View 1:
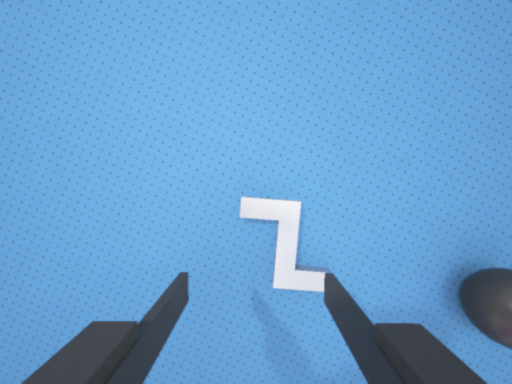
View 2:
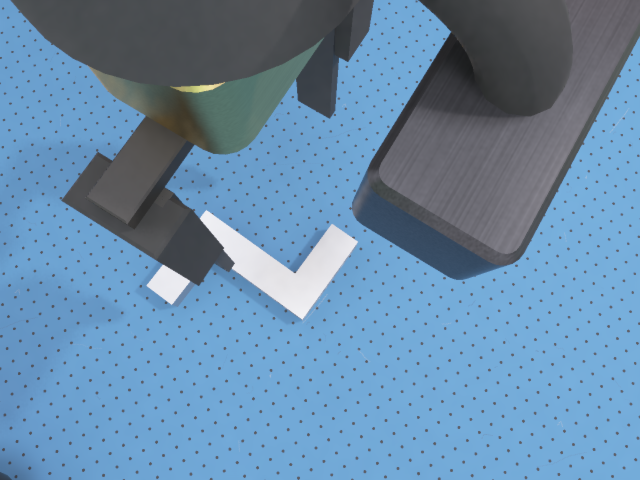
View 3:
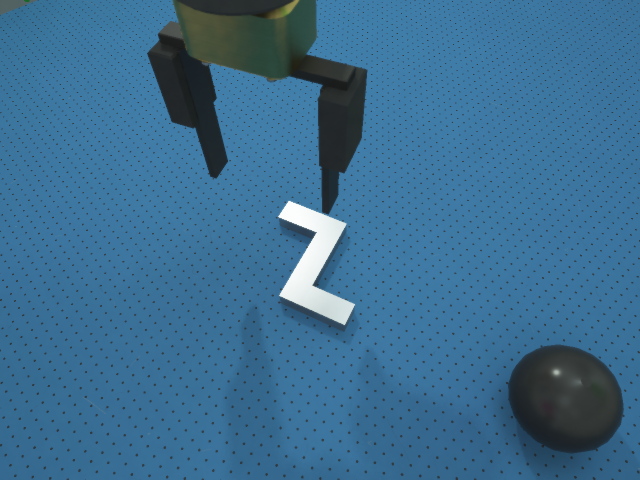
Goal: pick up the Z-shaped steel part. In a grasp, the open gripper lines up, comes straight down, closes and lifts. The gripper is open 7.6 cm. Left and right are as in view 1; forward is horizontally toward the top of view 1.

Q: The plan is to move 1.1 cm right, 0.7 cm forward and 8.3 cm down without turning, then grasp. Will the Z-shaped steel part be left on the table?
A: No.

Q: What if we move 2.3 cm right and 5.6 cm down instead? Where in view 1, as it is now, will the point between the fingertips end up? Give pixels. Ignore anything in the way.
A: [284, 252]

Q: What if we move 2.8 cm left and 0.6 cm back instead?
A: [206, 297]

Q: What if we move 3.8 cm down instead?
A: [256, 260]

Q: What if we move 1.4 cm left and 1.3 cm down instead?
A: [233, 276]

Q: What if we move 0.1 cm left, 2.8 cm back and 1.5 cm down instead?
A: [254, 318]

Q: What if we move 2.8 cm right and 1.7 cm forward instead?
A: [305, 257]

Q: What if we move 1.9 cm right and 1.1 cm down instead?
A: [288, 278]

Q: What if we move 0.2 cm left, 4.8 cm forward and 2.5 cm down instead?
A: [253, 198]
